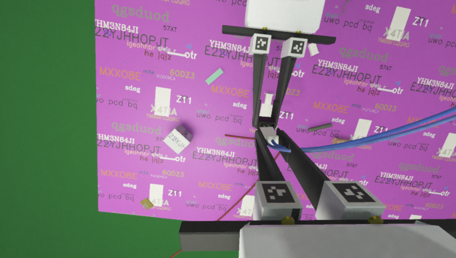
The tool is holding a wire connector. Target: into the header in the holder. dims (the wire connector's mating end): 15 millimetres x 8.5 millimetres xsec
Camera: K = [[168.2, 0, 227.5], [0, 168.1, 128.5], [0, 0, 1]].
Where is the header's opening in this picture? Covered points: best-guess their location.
(267, 127)
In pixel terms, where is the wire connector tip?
(265, 130)
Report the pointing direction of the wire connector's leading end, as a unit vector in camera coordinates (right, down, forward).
[0.08, -0.36, 0.93]
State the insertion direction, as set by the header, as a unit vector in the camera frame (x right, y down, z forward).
[-0.01, -0.34, 0.94]
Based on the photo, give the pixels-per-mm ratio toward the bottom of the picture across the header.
0.8
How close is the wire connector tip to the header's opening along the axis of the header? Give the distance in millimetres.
Can't tell exactly at this size: probably 0 to 19 mm. A closer look would help.
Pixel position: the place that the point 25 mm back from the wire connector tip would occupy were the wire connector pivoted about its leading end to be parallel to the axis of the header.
(271, 140)
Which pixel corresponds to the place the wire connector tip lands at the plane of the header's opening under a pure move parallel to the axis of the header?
(263, 127)
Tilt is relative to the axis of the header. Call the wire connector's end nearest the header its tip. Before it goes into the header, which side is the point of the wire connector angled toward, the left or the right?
It's angled toward the right.
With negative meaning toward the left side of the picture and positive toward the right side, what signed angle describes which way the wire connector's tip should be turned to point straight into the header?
-6°
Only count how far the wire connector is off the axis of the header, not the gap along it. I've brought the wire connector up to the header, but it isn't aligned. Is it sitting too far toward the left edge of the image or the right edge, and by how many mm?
The left edge, 4 mm
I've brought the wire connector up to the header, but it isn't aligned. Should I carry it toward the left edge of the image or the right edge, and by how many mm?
The right edge, 4 mm
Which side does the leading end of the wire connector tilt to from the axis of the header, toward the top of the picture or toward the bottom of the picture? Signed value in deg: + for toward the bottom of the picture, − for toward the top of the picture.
-1
